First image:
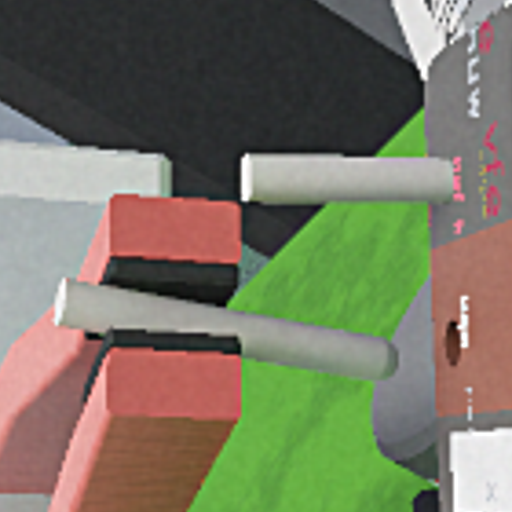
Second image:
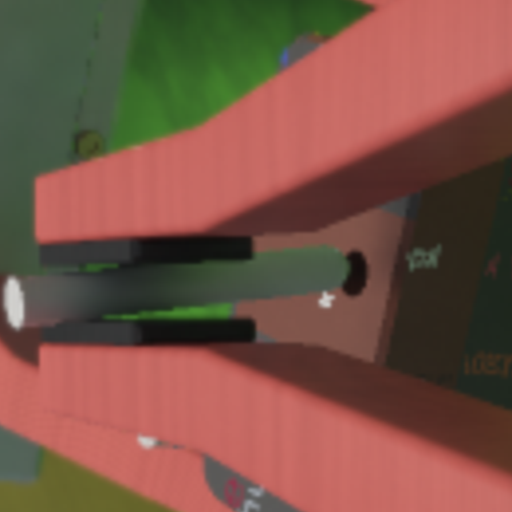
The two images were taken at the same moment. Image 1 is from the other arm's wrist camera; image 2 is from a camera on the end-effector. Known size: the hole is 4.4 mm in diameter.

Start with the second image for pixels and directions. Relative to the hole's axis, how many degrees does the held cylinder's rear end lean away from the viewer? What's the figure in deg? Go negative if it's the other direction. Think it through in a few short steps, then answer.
If it were straight, the held cylinder would be seen about 54° from end-on
It's seen about 61° from end-on
Its rear end leans 61 - 54 = 7° away from the viewer, so its tip points toward the viewer
Answer: 7
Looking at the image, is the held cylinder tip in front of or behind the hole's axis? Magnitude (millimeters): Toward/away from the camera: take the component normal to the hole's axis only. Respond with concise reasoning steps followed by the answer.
The second image: tip at [344, 266], hole at [353, 273]
The first image: tip at [397, 363], hole at [452, 343]
Let g be the gap along the axis, d the offset away from the second image's camera, and s the offset downward in the second image
s ≈ -0.6 mm
In the second image it looks 0.8 mm out along the axis: 0.81 g + 0.59 d = 0.8
In the first image it looks 5.2 mm out along the axis: 0.94 g - 0.32 d + 0.09 s = 5.2
Solving: g = 4.1 mm, d = -4.3 mm
Answer: in front, 4.3 mm
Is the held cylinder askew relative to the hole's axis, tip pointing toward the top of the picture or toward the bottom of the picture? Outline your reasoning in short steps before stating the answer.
Tip at [344, 266]
30 mm back along its center line: [31, 301]
If it were straight, that would be at [47, 242]
The difference has a component of 60.5 px toward the bottom of the picture
At about 12.02 px/mm, that's 60.5 / 12.02 = 5.0 mm
Its rear end leans asin(5.0 / 30) = 10° that way, so its tip points toward the top of the picture
Answer: up
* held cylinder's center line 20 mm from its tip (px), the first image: [190, 325]
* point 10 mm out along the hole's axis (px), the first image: [348, 345]
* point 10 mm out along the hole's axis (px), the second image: [263, 266]
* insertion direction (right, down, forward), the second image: [0.89, 0.05, 0.45]
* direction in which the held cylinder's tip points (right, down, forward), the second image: [0.93, -0.11, 0.34]
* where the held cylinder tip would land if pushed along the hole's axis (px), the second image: [382, 269]
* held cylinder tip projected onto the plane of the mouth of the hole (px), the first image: [439, 362]
